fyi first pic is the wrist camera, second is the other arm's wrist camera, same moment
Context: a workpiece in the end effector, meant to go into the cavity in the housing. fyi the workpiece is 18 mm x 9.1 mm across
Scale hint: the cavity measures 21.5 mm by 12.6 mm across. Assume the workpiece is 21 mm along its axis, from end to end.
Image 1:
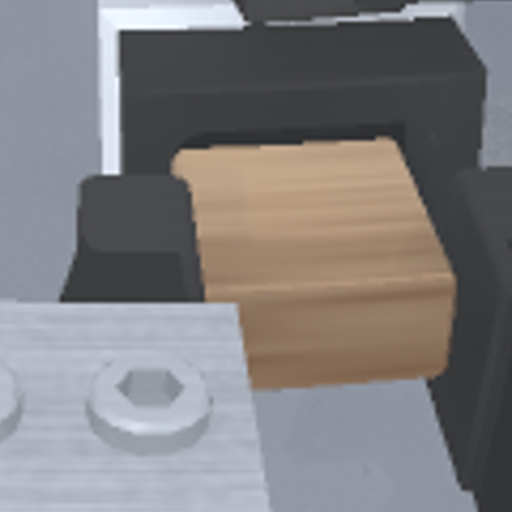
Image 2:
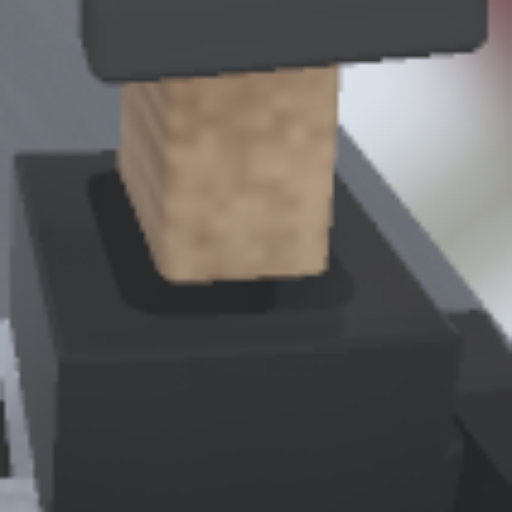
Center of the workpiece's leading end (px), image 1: (285, 192)
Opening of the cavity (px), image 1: (304, 195)
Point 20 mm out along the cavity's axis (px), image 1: (347, 335)
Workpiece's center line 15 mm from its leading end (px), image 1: (312, 293)
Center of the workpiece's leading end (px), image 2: (214, 218)
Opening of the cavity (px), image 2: (210, 232)
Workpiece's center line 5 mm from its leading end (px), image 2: (219, 137)
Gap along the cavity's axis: 0.2 mm
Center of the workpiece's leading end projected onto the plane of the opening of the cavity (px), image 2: (214, 221)
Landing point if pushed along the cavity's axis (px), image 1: (284, 191)
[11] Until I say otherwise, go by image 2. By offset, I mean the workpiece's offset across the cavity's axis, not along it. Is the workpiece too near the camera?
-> No
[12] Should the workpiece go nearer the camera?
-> Yes
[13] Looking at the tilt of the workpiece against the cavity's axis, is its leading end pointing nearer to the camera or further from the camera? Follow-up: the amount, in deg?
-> Nearer, 0.2°
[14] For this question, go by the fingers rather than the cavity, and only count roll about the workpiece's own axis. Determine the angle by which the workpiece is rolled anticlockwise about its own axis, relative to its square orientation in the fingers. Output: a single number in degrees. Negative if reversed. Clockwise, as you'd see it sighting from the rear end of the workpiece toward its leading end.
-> 2.3
